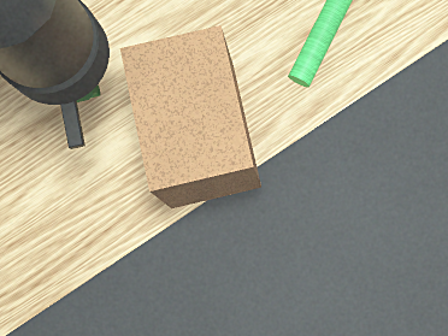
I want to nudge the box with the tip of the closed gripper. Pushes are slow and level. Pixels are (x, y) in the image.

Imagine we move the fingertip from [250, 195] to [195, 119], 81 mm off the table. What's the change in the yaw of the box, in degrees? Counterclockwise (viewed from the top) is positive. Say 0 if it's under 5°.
0
